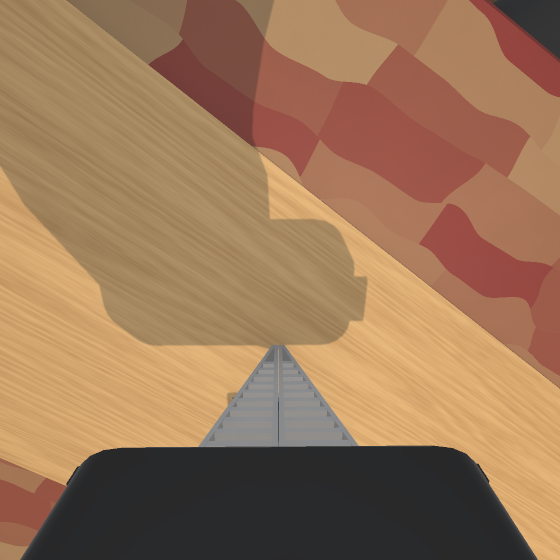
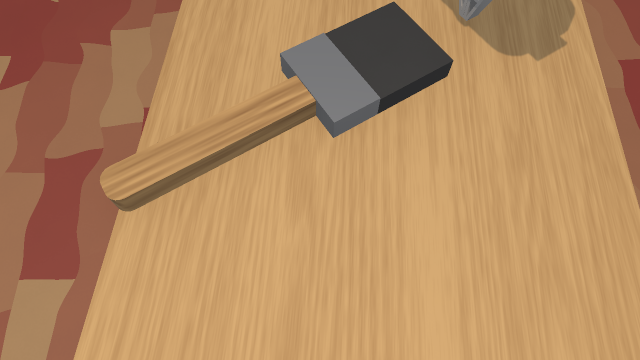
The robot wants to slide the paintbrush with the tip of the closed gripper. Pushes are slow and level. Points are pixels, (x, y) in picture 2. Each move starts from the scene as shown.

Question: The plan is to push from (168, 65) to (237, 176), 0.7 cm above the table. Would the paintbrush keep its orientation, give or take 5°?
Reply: No.

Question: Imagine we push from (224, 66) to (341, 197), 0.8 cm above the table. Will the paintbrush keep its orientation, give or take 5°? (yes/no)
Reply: no

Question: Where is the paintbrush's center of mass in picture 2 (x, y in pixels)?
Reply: (311, 92)

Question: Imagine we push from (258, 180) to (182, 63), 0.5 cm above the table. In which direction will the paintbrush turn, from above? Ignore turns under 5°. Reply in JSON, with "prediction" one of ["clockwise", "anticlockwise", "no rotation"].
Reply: {"prediction": "clockwise"}

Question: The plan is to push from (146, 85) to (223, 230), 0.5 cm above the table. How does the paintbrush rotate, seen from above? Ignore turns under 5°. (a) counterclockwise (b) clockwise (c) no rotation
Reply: a

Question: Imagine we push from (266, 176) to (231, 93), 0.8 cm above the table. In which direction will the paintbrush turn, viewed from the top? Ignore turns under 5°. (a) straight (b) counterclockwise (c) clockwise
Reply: c

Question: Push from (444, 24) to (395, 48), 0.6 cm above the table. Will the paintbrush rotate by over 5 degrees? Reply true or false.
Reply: false

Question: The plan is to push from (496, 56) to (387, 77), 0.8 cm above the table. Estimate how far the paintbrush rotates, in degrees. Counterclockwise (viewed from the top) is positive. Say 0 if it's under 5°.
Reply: 0

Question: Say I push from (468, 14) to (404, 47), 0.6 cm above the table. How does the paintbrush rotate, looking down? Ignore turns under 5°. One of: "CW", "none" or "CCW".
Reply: none
